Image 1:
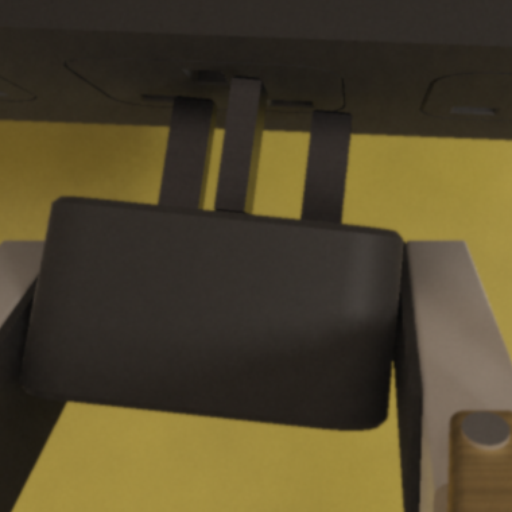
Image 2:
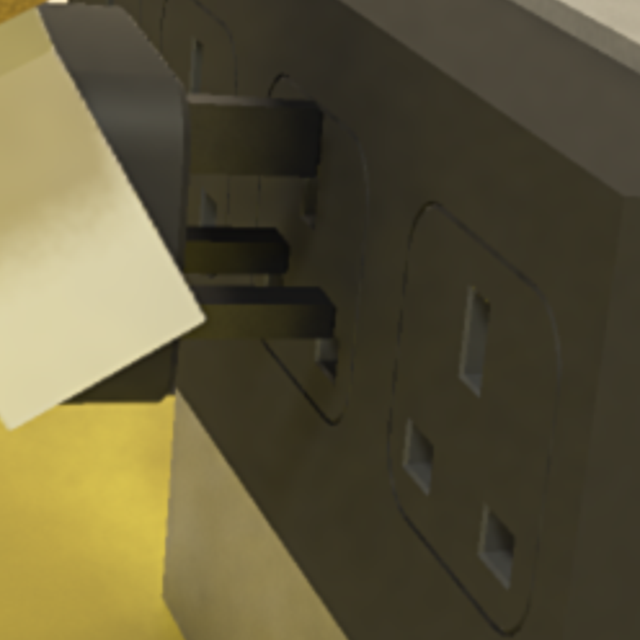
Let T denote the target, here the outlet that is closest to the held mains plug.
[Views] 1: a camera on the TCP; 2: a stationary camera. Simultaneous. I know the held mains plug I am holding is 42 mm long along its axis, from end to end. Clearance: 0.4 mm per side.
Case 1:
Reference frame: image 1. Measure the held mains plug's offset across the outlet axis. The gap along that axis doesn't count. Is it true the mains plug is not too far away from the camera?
Yes

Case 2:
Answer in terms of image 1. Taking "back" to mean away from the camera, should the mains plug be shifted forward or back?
back

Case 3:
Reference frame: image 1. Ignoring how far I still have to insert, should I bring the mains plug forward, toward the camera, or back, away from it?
I should bring it back.

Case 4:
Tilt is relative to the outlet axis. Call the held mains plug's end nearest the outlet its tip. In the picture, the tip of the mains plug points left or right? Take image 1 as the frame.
right

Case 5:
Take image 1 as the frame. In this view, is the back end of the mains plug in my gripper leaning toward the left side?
Yes

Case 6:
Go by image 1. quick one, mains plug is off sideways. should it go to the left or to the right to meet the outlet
to the left

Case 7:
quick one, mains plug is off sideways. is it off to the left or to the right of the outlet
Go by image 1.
to the right
